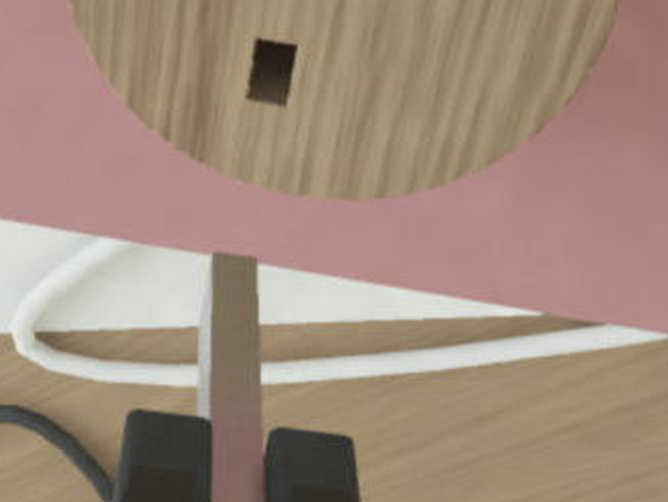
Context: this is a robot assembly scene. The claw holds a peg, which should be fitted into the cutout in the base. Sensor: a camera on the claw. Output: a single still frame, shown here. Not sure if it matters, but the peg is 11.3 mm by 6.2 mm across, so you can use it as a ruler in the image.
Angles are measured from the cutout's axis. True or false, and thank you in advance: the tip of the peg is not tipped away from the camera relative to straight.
False
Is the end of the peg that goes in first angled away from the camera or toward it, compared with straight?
away
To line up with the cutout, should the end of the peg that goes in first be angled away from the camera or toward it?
toward
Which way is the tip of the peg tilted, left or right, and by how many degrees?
Left, 6 degrees
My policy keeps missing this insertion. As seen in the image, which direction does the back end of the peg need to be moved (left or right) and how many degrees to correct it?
Left, 6 degrees
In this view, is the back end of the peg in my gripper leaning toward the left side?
No
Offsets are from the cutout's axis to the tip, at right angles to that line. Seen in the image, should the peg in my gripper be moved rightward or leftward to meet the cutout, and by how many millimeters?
Rightward, 0.7 mm
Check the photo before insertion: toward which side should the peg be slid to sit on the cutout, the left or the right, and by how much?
The right, 0.7 mm
